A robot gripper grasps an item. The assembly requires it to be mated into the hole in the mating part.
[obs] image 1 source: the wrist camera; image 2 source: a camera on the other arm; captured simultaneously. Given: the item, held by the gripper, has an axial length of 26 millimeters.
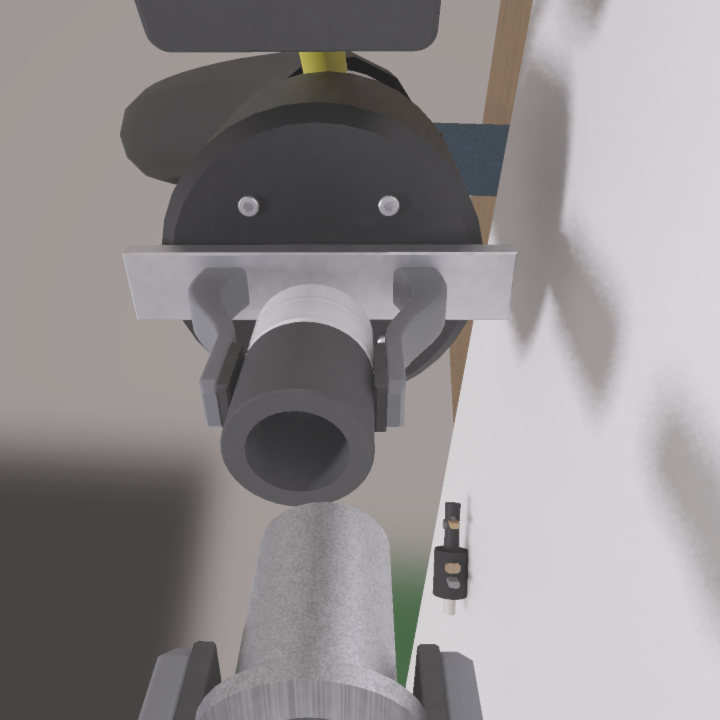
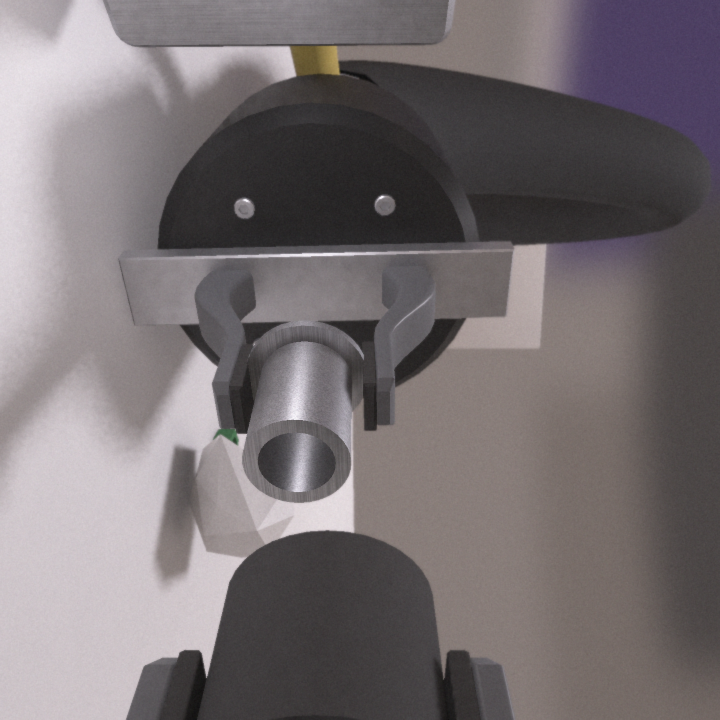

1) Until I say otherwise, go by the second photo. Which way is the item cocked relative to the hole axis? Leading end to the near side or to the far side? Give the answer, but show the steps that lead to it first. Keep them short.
Leading end at (296, 463)
20 mm back along its center line: (305, 390)
If it were straight, that would be at (306, 396)
The difference has a component of 5.1 px to the near side
At about 4.57 px/mm, that's 5.1 / 4.57 = 1.1 mm
Its tail end leans asin(1.1 / 20) = 3° that way, so its leading end points to the far side
So: far side

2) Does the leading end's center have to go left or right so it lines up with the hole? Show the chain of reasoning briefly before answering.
Leading end at (296, 463), hole at (330, 604)
Gap along the axis ≈ 23.9 mm
Pushed straight in, it lands at (279, 584)
Its miss has a component of 52.3 px left
Scale that way ≈ 7.99 px/mm
Offset = 52.3 / 7.99 = 6.5 mm
So: right

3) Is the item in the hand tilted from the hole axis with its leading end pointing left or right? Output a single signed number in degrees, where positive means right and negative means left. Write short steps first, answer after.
Leading end at (296, 463)
20 mm back along its center line: (305, 390)
If it were straight, that would be at (306, 396)
The difference has a component of 1.6 px left
At about 5.4 px/mm, that's 1.6 / 5.4 = 0.3 mm
Its tail end leans asin(0.3 / 20) = 1° that way, so its leading end points right
So: +1

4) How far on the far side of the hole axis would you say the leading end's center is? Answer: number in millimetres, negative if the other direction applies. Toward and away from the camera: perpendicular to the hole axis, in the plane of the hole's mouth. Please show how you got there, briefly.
The second photo: leading end at (296, 463), hole at (330, 604)
The first photo: leading end at (325, 551), hole at (297, 453)
Let g be the gap along the axis, d the offset away from the second photo's camera, and s the offset to the right in the second photo
s ≈ -6.5 mm
In the second photo it looks 20.5 mm out along the axis: 0.77 g - 0.64 d - 0.03 s = 20.5
In the first photo it looks 12.3 mm out along the axis: 0.66 g + 0.72 d + 0.21 s = 12.3
Solving: g = 23.9 mm, d = -2.9 mm
So: -2.9

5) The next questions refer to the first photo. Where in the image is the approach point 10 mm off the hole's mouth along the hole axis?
(291, 495)

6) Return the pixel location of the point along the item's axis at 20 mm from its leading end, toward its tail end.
(315, 696)

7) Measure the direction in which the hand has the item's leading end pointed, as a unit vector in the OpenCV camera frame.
[0.00, -0.49, 0.87]

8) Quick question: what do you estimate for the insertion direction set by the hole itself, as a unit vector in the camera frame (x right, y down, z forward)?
[0.01, -0.54, 0.84]

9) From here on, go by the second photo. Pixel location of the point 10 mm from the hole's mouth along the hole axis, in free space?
(333, 546)

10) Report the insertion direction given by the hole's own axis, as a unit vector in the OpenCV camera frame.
[0.00, 0.48, -0.88]

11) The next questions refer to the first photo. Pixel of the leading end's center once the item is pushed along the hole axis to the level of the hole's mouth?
(333, 436)
